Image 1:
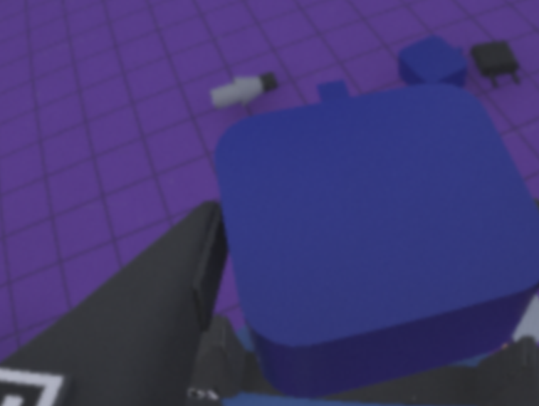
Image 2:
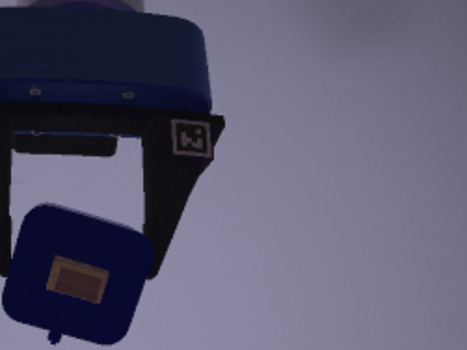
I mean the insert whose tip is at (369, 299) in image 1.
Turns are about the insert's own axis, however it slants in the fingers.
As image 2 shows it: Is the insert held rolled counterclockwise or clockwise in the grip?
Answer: clockwise

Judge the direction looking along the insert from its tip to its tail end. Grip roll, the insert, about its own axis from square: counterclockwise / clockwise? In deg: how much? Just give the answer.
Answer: clockwise, 15.1°

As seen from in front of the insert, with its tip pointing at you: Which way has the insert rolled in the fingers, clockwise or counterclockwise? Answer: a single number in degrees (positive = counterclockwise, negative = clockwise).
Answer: -15.1
